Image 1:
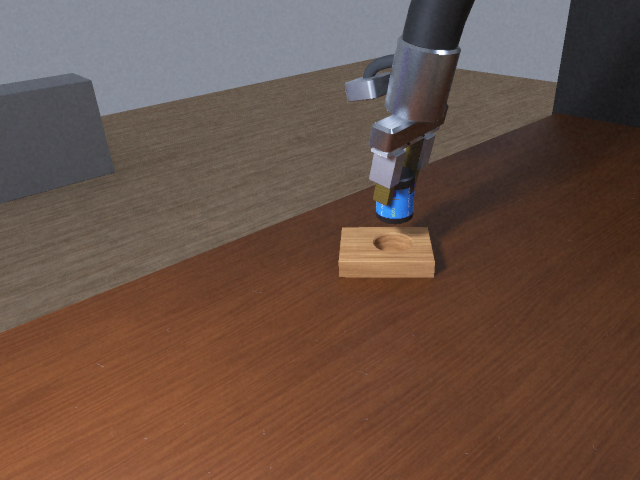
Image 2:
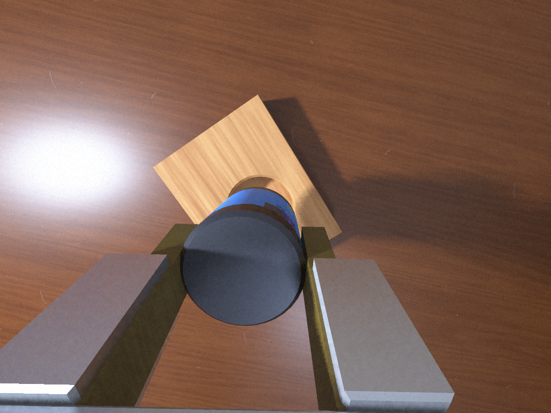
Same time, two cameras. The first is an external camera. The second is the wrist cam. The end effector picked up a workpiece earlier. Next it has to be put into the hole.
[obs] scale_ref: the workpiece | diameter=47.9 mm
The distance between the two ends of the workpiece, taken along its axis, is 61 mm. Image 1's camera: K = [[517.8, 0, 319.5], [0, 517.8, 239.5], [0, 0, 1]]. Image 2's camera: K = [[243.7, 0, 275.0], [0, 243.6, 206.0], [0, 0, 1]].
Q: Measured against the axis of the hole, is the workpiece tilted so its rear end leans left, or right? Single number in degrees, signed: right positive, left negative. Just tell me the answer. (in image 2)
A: -1.3

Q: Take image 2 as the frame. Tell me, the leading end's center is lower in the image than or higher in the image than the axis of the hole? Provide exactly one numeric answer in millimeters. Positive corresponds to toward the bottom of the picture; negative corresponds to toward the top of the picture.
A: +1.1
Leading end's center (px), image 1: (394,216)
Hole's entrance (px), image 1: (393,242)
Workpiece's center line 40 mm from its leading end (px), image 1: (395,187)
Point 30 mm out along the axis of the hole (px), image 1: (393,221)
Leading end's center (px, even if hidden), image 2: (257,225)
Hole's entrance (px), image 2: (260,209)
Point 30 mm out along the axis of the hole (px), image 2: (258,219)
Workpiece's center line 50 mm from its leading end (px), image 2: (245,261)
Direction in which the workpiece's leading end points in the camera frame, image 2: [0.02, -0.22, 0.97]
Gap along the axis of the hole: 38.7 mm
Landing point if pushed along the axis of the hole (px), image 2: (261,211)
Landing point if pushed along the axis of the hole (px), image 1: (393,242)
